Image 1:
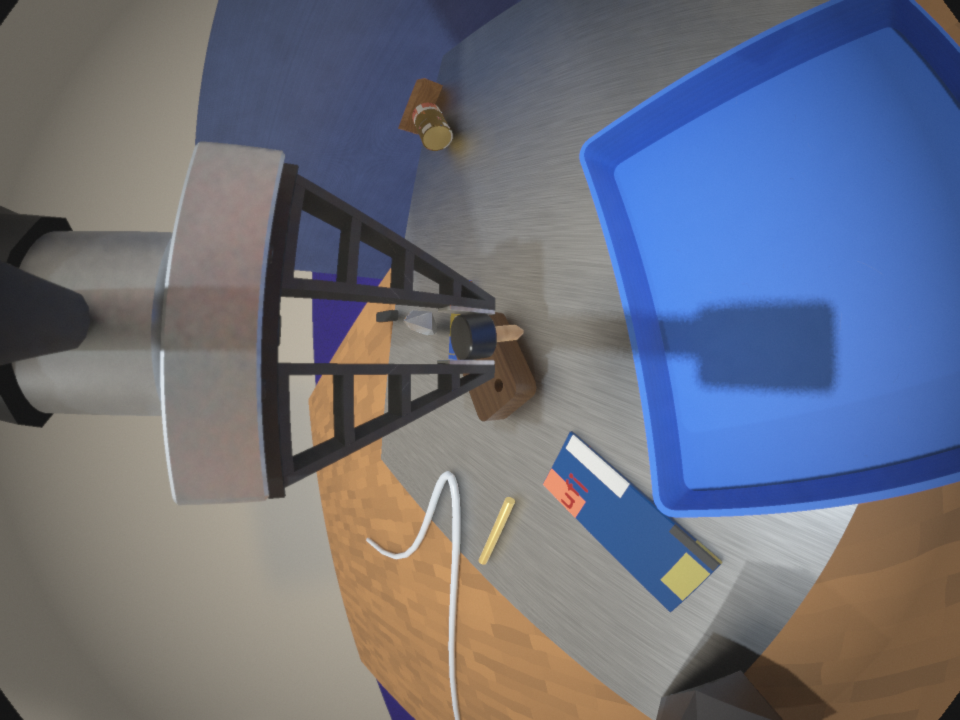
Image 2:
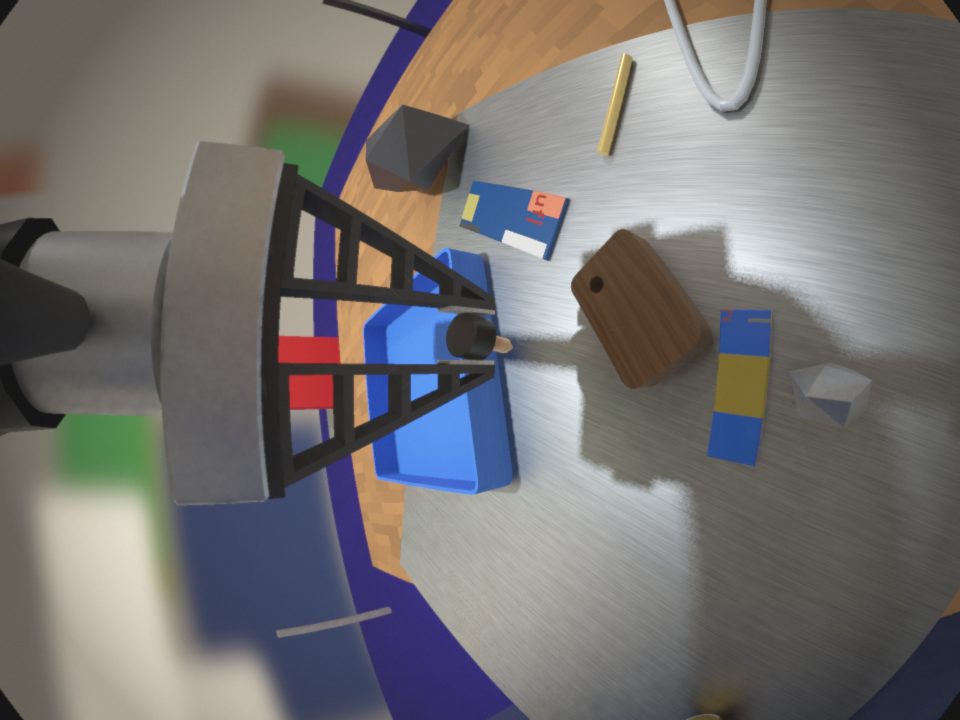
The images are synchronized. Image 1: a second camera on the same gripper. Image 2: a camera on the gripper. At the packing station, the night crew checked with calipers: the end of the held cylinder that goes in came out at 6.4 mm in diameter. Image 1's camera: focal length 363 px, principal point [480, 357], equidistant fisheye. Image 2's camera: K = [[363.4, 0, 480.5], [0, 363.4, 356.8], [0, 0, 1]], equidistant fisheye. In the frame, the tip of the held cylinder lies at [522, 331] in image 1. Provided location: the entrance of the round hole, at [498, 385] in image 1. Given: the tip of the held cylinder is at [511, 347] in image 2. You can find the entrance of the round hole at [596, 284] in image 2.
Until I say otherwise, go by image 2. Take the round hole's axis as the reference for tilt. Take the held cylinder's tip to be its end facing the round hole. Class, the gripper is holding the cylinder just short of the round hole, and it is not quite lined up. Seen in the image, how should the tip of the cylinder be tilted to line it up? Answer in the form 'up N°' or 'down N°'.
up 9°
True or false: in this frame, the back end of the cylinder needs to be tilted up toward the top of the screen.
False
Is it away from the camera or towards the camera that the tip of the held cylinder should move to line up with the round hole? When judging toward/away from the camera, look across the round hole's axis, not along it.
towards
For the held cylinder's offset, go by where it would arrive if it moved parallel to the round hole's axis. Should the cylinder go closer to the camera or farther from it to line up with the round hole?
Closer
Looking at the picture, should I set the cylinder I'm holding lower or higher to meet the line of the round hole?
higher
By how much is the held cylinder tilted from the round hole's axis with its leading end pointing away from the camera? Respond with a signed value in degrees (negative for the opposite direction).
5
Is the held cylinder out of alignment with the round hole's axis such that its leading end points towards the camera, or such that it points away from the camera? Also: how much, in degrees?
away, 5 deg
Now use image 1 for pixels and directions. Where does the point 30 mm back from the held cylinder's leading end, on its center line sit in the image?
[460, 338]
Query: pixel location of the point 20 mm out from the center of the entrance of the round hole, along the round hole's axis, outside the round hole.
[467, 386]
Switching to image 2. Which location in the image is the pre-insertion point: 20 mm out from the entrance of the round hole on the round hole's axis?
[565, 276]
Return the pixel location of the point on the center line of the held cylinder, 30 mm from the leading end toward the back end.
[459, 334]
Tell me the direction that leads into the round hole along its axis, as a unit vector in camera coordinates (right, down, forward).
[0.80, 0.01, 0.60]
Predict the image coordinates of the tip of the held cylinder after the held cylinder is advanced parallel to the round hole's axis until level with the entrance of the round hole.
[536, 348]
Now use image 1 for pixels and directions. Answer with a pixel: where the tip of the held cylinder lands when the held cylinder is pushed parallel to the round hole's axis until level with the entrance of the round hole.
[547, 333]
